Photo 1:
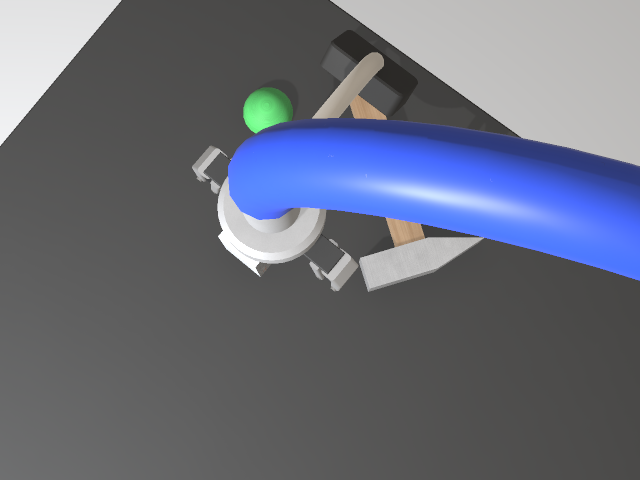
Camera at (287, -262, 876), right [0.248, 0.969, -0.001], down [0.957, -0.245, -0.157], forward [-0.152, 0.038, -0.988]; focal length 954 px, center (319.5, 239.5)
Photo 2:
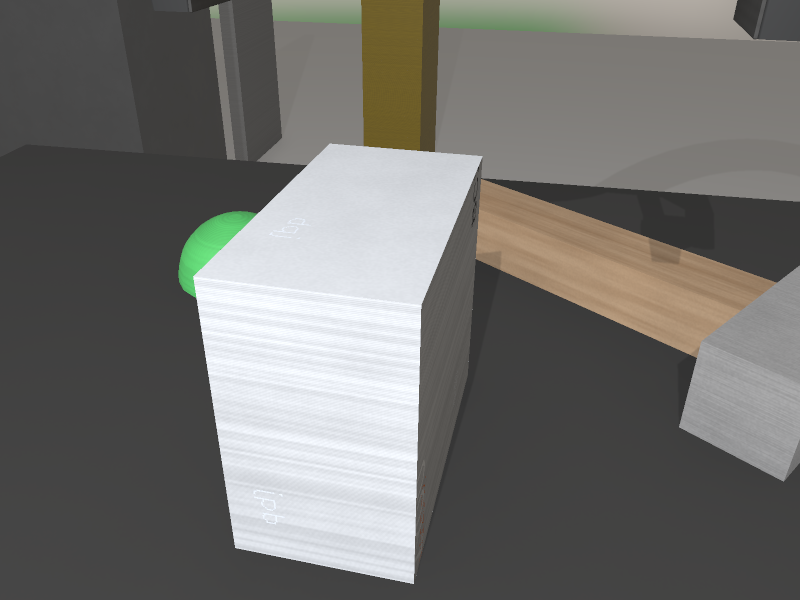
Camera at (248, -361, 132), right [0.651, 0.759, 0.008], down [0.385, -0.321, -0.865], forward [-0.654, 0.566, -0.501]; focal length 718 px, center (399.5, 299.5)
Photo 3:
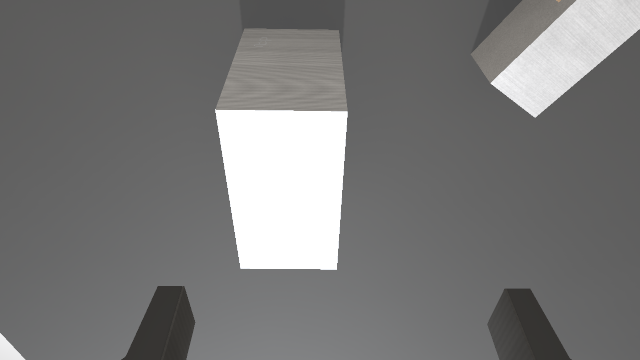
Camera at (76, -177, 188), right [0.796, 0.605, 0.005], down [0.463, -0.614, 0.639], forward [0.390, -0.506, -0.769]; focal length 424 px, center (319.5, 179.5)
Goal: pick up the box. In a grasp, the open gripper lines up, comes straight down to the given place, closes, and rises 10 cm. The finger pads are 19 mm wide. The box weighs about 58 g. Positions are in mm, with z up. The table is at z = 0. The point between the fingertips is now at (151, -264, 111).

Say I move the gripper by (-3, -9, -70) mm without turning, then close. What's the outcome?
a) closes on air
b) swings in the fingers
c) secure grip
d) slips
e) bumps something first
c

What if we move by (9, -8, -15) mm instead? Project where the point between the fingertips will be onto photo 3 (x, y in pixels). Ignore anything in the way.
(347, 289)

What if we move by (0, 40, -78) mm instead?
(396, 92)
